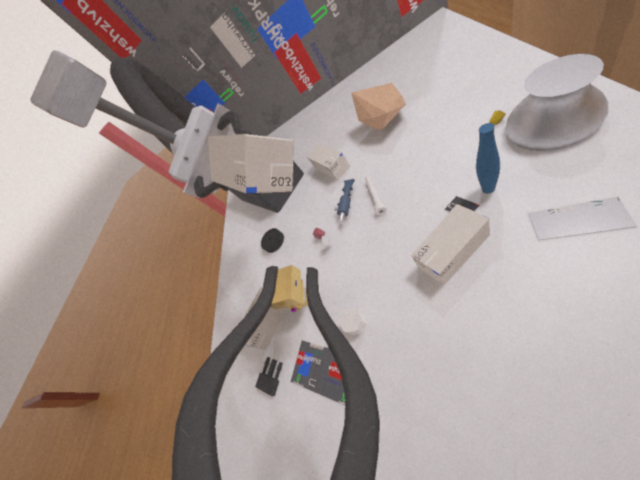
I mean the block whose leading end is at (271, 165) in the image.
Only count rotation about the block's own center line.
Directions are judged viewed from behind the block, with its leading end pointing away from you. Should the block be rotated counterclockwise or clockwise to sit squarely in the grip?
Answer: Counterclockwise
